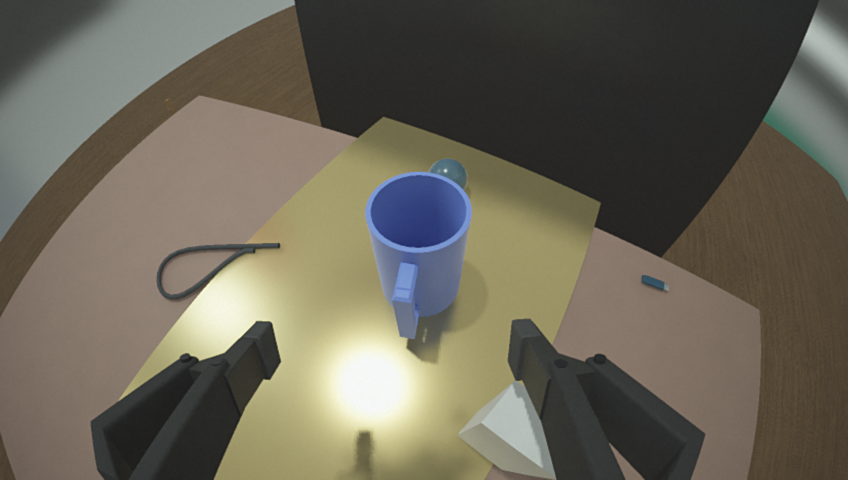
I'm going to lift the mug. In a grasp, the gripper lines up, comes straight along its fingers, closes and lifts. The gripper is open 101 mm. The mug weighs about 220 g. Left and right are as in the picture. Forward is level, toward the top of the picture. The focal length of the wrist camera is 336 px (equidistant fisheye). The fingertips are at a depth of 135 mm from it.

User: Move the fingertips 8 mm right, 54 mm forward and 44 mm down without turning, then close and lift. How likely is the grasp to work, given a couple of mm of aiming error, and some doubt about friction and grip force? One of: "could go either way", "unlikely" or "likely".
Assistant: could go either way

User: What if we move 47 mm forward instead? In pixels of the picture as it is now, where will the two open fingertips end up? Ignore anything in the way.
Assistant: (295, 254) and (497, 250)

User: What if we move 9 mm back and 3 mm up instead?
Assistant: (271, 360) and (512, 360)

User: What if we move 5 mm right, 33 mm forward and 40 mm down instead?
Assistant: (321, 312) and (496, 309)
